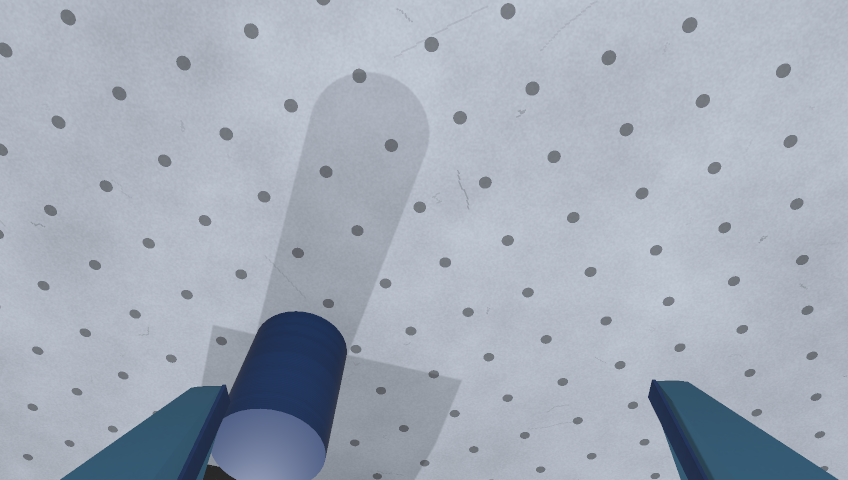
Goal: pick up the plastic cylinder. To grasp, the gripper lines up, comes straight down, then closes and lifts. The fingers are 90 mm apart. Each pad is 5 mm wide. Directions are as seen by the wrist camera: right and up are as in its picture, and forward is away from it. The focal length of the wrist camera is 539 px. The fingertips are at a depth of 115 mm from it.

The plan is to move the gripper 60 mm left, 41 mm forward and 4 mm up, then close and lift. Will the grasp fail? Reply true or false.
true

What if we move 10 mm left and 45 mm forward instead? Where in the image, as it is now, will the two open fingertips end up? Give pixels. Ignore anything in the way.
[248, 350] and [551, 346]

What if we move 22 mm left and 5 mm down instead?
[124, 418] and [543, 413]

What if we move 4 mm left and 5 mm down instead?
[208, 416] and [628, 412]

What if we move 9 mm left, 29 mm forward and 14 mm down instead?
[233, 413] and [569, 409]

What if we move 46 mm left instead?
[15, 393] and [433, 388]

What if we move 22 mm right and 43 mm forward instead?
[355, 351] and [662, 347]
